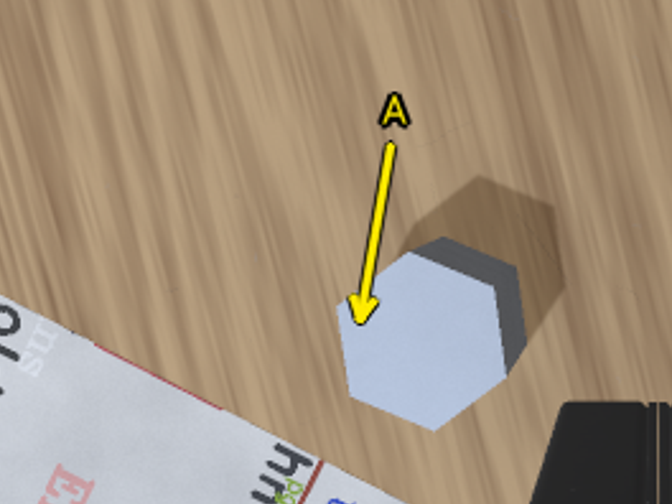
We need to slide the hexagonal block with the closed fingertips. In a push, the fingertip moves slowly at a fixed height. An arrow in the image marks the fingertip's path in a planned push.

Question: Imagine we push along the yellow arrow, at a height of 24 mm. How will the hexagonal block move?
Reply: It slides, and turns counterclockwise by about 45° (seen from above).
